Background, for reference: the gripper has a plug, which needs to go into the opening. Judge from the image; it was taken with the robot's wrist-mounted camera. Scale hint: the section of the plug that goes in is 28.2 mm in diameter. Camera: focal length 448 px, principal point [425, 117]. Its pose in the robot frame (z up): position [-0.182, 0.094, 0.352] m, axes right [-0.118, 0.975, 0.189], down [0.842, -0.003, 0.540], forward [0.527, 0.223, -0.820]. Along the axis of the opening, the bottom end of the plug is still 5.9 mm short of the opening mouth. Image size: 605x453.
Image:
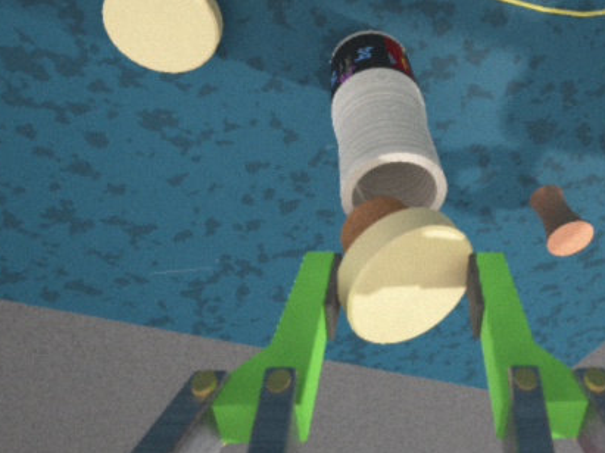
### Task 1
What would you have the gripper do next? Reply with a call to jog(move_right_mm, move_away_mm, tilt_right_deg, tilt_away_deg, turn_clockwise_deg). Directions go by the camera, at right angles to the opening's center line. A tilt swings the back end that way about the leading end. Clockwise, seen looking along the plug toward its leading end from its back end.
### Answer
jog(8.3, -7.0, -18, 6, 0)

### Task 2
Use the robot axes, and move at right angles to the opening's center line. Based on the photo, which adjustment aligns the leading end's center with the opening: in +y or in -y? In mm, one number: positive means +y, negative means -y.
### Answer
6.8

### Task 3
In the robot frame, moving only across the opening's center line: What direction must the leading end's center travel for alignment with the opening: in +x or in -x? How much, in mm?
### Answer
8.4 mm -x

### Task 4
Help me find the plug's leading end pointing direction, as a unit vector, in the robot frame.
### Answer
[0.16, -0.29, -0.94]

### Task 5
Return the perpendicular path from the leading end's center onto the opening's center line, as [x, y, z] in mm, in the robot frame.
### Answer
[-8.4, 6.8, 0.0]
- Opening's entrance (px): [395, 195]
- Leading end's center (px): [374, 227]
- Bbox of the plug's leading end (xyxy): [340, 196, 406, 257]
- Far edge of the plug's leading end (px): [380, 253]
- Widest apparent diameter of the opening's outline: 86 px
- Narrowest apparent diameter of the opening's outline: 63 px
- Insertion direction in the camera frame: [-0.19, -0.54, 0.82]
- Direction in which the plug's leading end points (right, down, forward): [-0.48, -0.37, 0.80]
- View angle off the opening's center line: 43°
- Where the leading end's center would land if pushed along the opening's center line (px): [373, 214]
